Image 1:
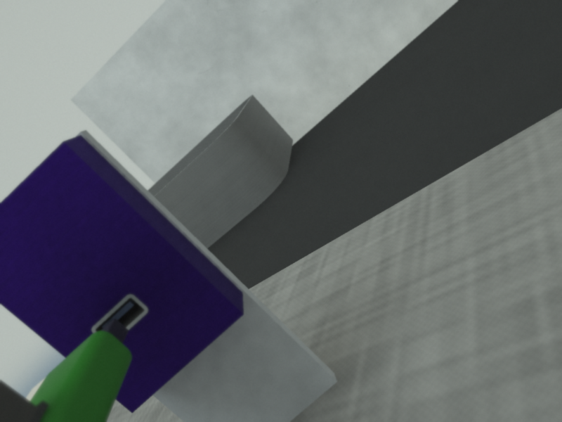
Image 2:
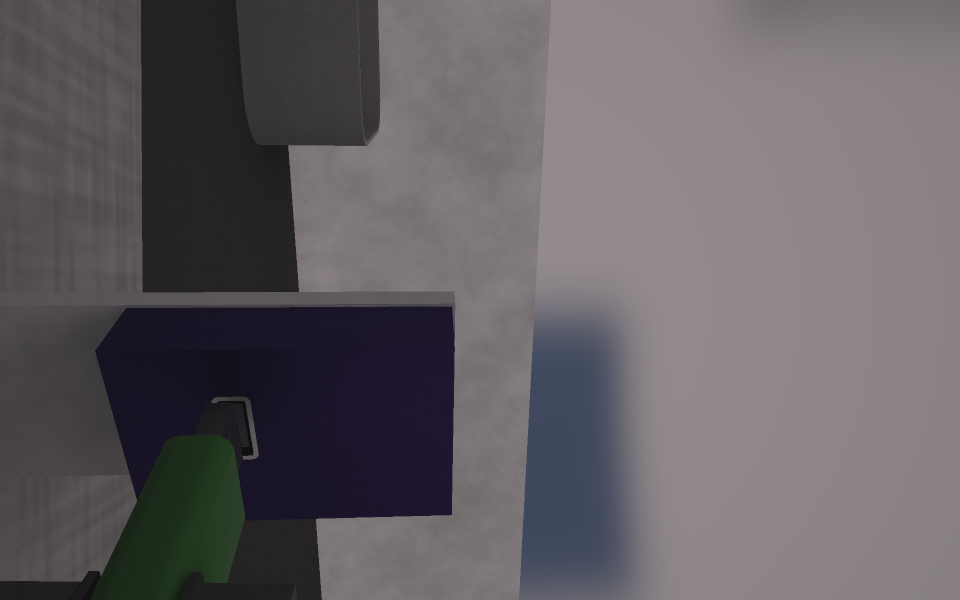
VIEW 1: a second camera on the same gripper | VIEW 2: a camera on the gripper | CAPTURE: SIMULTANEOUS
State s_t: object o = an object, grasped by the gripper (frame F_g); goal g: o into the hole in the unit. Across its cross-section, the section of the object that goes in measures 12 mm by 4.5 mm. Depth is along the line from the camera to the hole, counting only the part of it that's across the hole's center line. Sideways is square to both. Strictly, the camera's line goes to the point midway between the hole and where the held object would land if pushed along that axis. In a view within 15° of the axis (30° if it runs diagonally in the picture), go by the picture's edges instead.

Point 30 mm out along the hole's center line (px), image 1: [86, 391]
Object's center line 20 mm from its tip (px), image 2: [191, 521]
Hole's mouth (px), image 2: [235, 428]
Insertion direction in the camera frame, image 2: [-0.07, -0.49, 0.87]
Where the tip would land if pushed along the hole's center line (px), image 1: [109, 330]
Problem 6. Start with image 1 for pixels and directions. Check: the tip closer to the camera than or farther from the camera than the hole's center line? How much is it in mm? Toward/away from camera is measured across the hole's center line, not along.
3.5 mm farther
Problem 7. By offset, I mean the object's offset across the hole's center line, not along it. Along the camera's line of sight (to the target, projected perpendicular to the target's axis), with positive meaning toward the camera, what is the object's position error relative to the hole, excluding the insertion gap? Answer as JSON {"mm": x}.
{"mm": -3.5}
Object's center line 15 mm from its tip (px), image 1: [85, 375]
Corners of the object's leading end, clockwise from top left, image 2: [206, 402], [234, 401], [243, 459], [216, 459]
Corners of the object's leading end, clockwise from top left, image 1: [79, 349], [115, 317], [129, 330], [93, 362]
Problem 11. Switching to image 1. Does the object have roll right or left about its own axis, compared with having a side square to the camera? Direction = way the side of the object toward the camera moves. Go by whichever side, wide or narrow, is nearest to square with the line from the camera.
Right
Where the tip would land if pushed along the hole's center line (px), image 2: [232, 412]
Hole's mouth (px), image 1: [119, 320]
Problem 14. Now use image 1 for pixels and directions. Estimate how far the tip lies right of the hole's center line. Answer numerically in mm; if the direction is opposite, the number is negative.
-1.2
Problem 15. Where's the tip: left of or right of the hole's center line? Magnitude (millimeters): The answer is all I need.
1.2 mm left
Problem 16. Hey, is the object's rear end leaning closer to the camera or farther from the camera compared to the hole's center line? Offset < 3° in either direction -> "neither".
neither
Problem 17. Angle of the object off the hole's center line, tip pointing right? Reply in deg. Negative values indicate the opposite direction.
1
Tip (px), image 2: [225, 431]
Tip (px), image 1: [104, 340]
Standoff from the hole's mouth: 5.1 mm
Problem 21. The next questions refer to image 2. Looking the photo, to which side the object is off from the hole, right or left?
Left
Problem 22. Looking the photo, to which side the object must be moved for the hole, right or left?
Right
